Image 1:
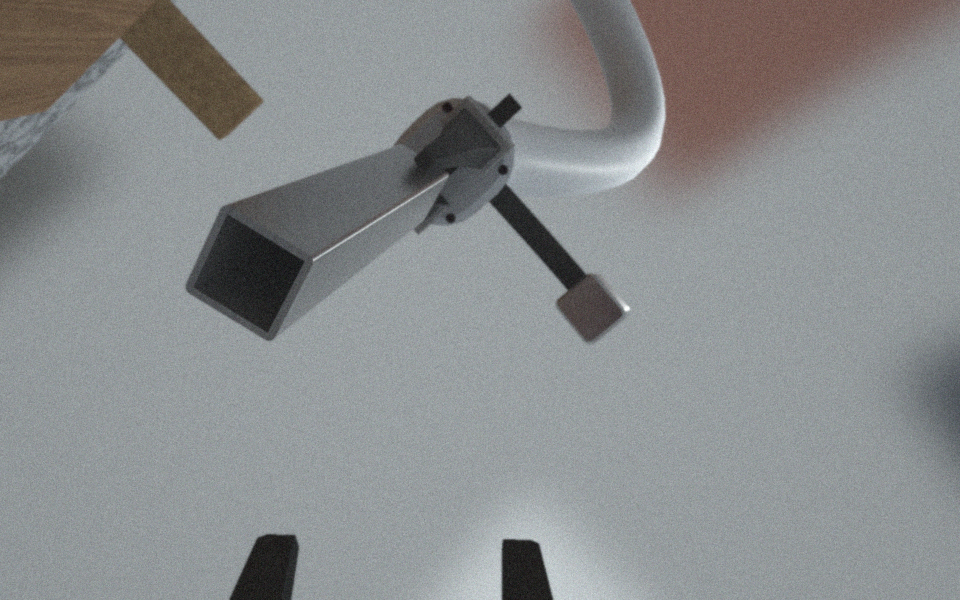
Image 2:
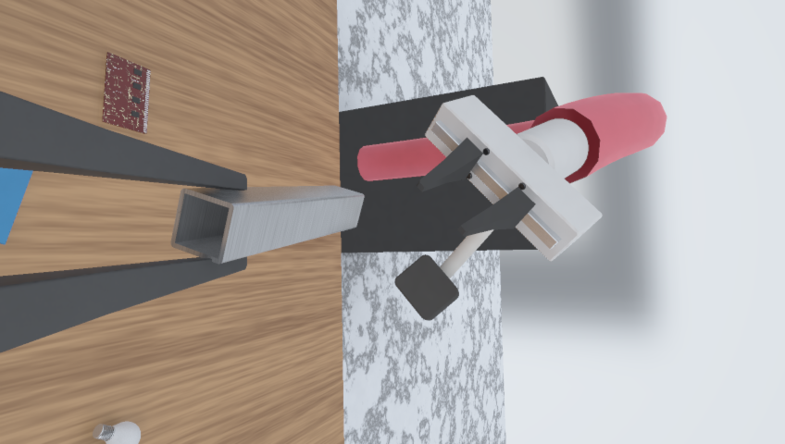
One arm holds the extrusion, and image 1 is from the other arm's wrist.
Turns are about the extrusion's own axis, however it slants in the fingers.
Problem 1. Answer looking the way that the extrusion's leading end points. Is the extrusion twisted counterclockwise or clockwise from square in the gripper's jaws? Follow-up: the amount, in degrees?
17° clockwise

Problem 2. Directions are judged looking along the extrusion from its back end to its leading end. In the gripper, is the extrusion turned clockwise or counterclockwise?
Clockwise

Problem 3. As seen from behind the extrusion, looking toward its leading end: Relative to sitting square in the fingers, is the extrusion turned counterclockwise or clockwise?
Clockwise

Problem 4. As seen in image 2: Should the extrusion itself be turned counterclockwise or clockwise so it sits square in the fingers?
Counterclockwise
